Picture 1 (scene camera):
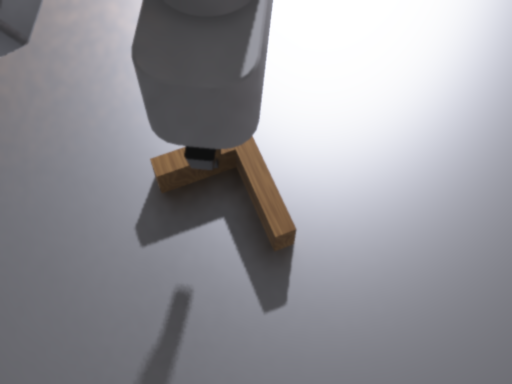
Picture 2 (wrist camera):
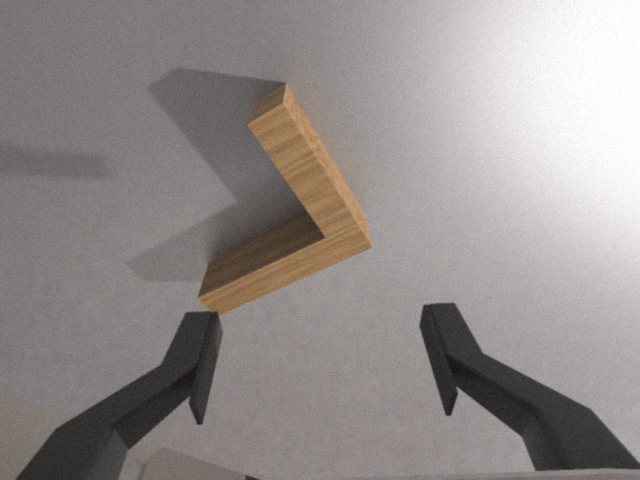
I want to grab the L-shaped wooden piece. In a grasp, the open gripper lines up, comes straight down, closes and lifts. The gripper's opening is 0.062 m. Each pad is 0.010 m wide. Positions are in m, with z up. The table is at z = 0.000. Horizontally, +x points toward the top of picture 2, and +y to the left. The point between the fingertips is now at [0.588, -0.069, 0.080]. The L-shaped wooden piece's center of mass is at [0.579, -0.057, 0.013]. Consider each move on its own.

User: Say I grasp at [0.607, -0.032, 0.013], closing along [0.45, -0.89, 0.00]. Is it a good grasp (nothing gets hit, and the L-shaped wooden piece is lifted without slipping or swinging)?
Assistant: No.

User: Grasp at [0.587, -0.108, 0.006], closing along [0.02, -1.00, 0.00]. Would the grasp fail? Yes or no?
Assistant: Yes

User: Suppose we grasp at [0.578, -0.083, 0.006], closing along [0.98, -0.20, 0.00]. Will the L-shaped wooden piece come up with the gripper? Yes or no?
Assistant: No

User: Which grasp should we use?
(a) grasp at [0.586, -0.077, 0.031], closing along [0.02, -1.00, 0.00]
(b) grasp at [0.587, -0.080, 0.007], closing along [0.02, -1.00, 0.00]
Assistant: (b)

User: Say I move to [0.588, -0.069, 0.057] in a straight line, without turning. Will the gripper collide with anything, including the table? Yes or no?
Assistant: No

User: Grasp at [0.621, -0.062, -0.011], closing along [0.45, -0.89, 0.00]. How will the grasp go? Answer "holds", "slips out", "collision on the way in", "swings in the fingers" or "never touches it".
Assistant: collision on the way in
